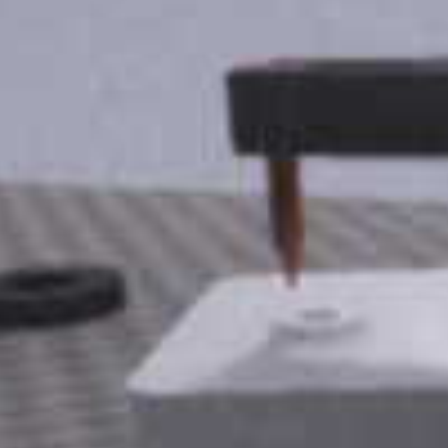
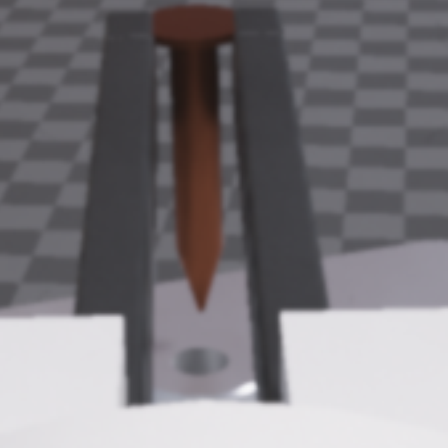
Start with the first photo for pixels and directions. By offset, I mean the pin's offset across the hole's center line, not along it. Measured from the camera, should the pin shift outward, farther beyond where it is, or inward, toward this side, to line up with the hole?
Inward
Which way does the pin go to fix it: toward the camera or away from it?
Toward the camera, 2.0 mm.
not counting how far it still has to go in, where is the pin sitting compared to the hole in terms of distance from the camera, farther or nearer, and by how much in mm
farther, 2.0 mm
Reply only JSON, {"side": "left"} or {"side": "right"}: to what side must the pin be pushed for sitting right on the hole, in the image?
{"side": "right"}
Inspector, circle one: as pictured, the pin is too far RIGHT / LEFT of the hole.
Left
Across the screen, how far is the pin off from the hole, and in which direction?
3.5 mm to the left
